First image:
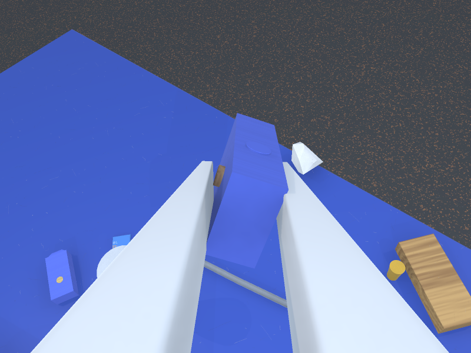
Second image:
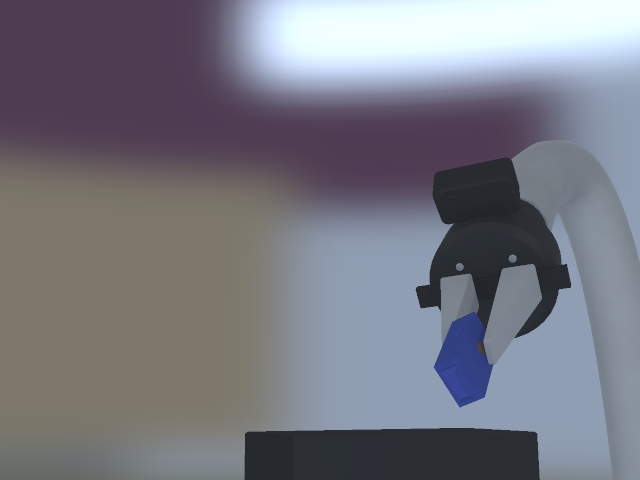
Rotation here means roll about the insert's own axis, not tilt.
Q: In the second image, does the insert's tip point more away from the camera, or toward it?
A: toward
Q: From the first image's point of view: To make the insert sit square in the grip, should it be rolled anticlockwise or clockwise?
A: anticlockwise
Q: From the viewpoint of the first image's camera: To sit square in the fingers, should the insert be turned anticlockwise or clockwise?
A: anticlockwise
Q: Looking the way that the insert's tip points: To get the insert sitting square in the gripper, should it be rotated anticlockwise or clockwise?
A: anticlockwise
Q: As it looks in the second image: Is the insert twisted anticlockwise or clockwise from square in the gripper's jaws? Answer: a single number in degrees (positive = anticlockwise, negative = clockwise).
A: 18
